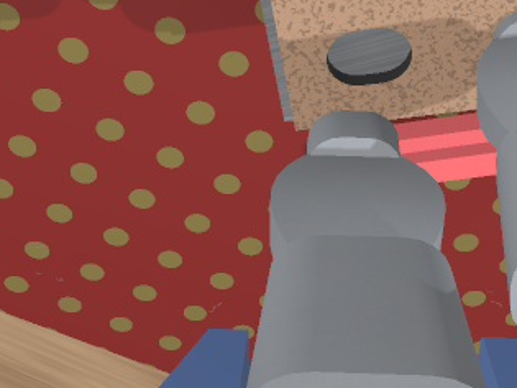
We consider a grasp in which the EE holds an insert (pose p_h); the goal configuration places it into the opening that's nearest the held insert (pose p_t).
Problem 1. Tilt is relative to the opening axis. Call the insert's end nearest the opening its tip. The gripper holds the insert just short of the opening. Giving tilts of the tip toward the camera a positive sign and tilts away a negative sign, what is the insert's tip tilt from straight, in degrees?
-10°
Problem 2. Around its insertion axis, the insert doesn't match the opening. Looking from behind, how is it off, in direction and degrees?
Clockwise by 10°
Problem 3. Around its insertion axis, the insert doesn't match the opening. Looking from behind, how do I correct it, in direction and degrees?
Counter-clockwise by 10°
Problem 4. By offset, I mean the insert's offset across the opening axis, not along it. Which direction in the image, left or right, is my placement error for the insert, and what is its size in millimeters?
Left, 4.4 mm
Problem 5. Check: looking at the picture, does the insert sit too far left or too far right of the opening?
Too far left
